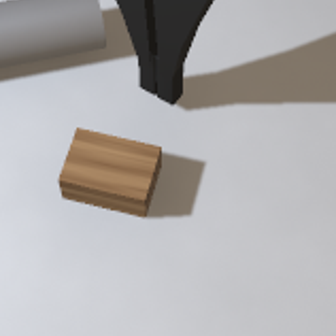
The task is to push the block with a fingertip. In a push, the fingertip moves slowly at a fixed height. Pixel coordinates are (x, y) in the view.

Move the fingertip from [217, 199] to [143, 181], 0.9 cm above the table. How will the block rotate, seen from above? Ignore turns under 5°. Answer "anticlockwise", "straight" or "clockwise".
straight
